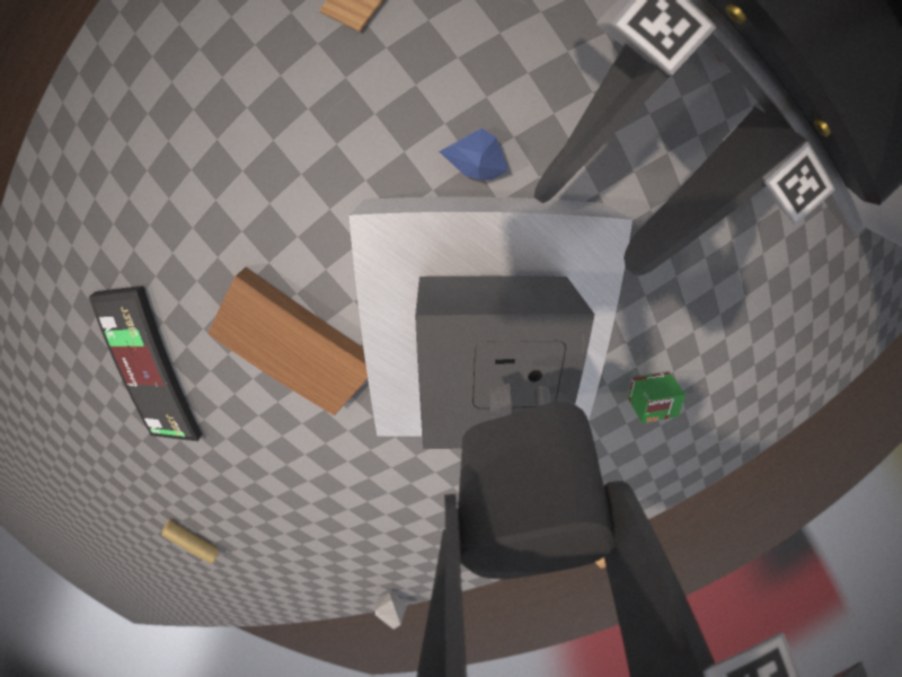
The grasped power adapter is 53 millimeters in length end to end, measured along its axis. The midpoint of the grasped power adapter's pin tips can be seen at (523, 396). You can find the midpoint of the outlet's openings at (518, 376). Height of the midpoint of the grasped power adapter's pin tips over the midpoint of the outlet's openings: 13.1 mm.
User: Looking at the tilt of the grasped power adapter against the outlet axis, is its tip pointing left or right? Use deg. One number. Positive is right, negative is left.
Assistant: 7

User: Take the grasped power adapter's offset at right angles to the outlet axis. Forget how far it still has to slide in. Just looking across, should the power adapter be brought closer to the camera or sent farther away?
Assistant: farther away

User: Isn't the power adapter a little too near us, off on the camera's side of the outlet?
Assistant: Yes

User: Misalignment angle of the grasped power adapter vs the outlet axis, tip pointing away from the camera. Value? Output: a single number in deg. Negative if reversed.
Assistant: -3

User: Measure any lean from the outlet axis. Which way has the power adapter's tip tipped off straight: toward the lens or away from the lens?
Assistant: Toward the lens, by 3°.

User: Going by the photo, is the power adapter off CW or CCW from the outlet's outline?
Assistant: It's off 26° CCW.
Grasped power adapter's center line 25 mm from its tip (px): (529, 460)
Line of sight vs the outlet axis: 38°
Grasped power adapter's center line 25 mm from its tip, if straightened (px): (539, 455)
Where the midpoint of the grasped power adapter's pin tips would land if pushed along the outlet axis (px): (516, 371)
